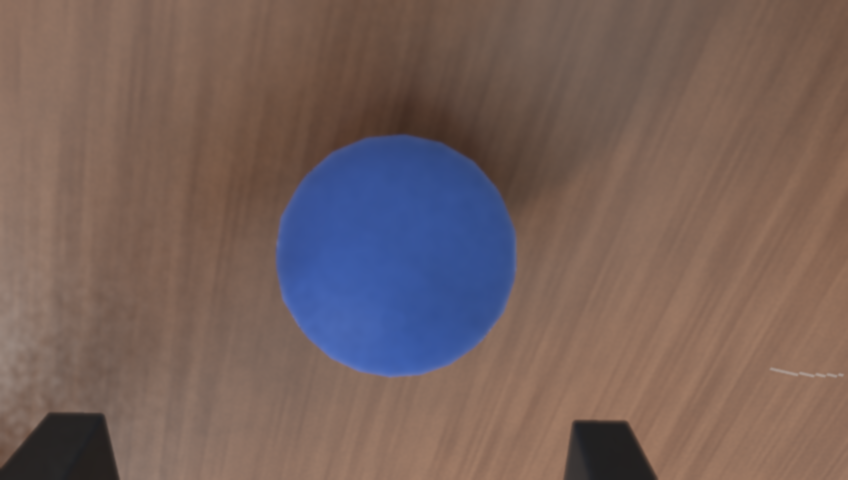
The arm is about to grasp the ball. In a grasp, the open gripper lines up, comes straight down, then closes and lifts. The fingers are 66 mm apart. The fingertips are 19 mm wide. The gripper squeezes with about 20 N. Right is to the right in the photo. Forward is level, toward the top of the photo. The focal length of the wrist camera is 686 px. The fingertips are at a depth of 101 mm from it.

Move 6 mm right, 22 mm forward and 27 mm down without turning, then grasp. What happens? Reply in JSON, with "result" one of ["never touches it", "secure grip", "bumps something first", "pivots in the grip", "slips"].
{"result": "secure grip"}

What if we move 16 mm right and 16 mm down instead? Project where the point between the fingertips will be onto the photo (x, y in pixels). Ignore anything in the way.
[447, 394]

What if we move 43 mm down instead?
[363, 310]

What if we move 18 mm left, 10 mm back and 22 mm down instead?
[256, 417]
